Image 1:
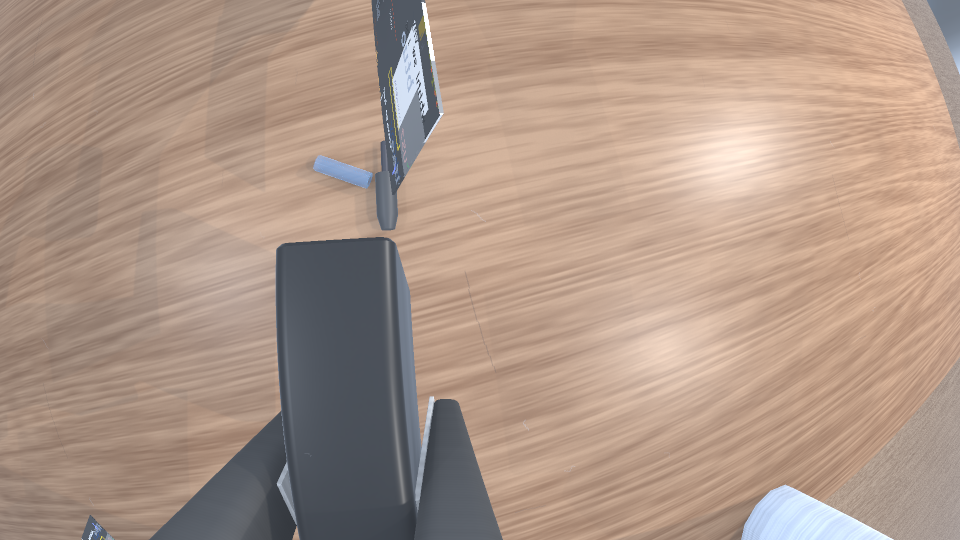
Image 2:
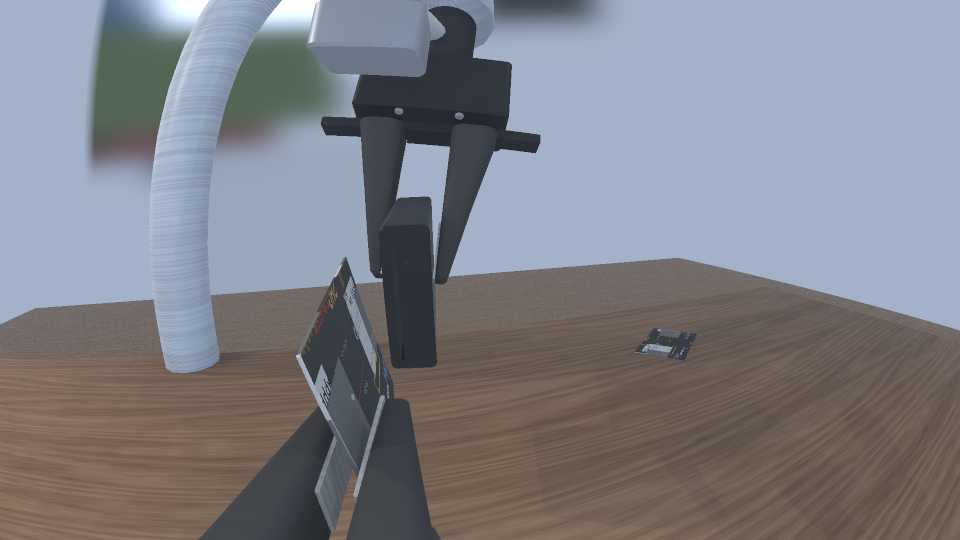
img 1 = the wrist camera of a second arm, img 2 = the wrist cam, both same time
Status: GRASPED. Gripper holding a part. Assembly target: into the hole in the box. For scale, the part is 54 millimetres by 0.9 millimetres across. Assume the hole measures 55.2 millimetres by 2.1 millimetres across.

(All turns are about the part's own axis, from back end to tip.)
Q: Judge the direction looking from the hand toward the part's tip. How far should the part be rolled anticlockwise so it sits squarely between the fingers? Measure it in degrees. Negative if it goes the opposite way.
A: -16
